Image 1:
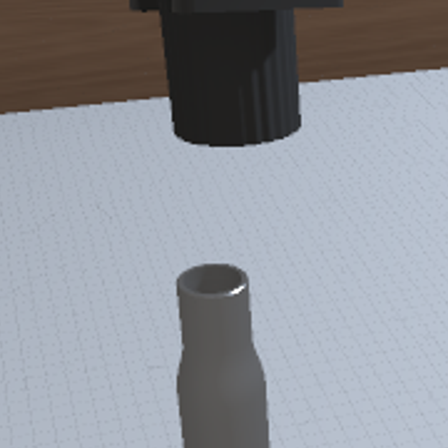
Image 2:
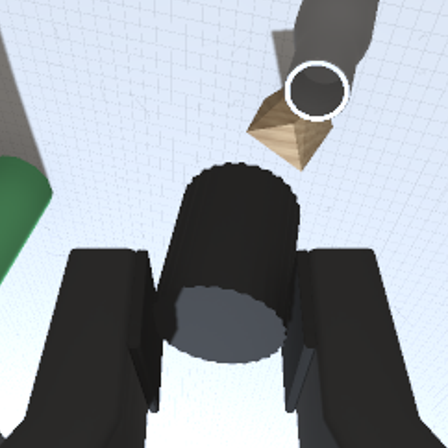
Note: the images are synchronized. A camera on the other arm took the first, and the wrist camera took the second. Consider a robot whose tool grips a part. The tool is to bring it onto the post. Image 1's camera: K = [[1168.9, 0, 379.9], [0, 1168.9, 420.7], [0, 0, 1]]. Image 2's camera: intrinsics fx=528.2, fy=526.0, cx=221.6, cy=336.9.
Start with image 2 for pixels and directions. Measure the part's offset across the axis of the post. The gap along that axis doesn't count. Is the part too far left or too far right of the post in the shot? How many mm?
Left, 7.0 mm
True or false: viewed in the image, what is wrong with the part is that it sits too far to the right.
False
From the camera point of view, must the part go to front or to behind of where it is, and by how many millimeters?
To front, 5.7 mm
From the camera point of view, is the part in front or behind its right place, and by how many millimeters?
Behind, 5.7 mm
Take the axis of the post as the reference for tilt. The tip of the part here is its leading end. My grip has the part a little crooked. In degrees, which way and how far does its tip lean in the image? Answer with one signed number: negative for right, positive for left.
5°
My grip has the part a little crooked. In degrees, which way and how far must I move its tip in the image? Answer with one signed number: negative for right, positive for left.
-5°
